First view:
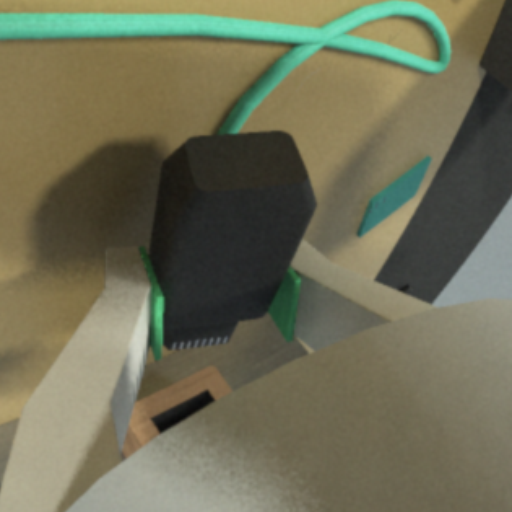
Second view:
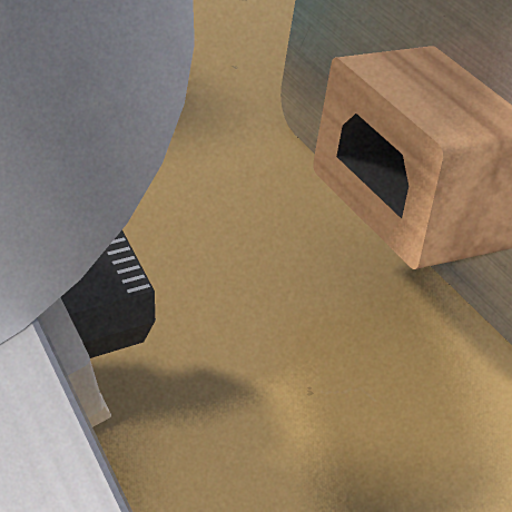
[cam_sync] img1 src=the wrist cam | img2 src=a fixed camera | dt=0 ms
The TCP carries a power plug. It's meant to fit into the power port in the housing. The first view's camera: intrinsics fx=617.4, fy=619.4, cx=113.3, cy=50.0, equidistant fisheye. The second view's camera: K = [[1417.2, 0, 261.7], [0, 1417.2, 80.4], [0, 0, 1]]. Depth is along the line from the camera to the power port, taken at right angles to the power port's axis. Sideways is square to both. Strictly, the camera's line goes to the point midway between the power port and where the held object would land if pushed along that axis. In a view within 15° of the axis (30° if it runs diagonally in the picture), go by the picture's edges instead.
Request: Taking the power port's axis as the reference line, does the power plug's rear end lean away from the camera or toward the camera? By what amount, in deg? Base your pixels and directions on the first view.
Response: 4.6° toward
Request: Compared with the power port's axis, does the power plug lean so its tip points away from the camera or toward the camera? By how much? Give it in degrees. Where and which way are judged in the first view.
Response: 4.6° away
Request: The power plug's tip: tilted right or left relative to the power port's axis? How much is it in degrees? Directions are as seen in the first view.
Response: 3.2° right
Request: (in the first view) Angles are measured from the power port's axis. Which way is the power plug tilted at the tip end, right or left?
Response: Right
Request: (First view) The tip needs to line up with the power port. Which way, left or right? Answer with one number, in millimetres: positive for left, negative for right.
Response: -10
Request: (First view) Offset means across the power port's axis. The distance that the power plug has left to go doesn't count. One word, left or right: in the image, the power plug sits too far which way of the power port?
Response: left
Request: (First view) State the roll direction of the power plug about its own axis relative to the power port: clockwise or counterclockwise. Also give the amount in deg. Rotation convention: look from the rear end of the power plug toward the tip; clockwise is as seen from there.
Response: 22.5° clockwise
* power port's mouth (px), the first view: [188, 417]
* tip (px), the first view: [194, 329]
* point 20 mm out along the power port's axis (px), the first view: [206, 389]
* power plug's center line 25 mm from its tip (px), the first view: [213, 270]
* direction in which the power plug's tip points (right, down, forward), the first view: [-0.04, 0.79, 0.61]
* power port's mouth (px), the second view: [373, 160]
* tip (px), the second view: [126, 270]
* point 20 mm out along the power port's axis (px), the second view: [264, 178]
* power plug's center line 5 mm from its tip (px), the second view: [95, 278]
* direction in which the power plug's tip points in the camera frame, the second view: [0.82, -0.16, 0.56]
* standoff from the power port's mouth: 45 mm
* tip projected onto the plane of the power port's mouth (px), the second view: [384, 220]
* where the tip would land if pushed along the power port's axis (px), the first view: [157, 404]
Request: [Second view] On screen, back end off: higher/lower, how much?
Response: Lower, 3.6°
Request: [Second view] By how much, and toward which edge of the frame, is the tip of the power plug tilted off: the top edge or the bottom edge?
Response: 3.6° toward the top edge
